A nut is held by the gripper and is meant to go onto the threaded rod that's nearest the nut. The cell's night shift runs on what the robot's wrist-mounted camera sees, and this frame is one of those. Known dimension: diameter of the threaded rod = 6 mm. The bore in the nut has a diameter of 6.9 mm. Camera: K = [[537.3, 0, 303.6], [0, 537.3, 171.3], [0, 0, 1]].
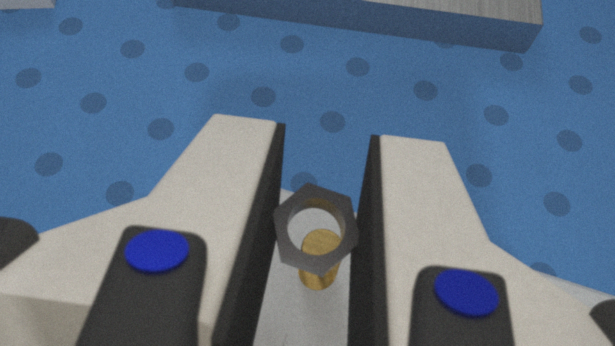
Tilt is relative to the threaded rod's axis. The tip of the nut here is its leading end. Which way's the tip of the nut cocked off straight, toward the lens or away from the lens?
Away
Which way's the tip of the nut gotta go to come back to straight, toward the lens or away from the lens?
Toward
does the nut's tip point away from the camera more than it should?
yes
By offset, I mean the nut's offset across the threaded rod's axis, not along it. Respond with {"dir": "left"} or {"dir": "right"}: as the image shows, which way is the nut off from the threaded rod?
{"dir": "left"}
